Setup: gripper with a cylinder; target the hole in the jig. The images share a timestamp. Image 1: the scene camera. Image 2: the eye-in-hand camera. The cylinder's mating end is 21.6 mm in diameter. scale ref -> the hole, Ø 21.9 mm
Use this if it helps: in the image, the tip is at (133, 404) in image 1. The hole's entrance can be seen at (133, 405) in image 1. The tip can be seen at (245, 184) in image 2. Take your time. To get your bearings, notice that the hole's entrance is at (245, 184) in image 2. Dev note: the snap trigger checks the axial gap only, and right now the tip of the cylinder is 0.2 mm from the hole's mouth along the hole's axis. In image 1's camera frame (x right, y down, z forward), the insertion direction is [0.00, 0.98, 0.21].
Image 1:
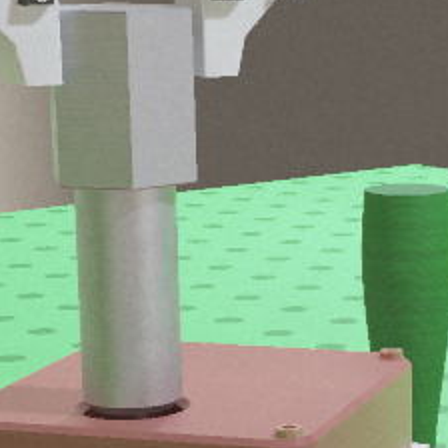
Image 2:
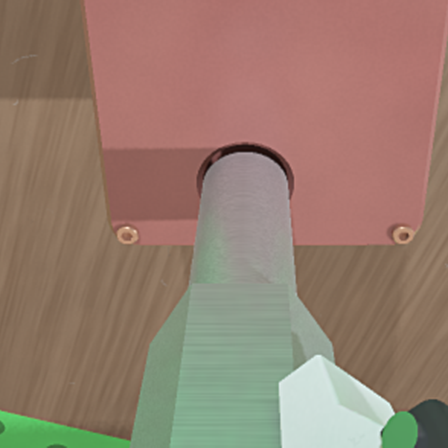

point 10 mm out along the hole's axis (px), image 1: (131, 361)
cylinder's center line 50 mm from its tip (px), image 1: (124, 178)
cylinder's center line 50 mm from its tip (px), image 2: (240, 343)
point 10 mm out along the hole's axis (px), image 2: (244, 208)
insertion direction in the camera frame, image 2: [0.00, -0.41, 0.91]
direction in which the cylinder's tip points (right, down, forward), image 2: [0.00, -0.41, 0.91]
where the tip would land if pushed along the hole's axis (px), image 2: (245, 183)
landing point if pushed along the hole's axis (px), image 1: (133, 405)
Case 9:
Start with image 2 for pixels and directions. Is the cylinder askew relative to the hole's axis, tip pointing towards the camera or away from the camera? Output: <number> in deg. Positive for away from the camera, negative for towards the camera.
0
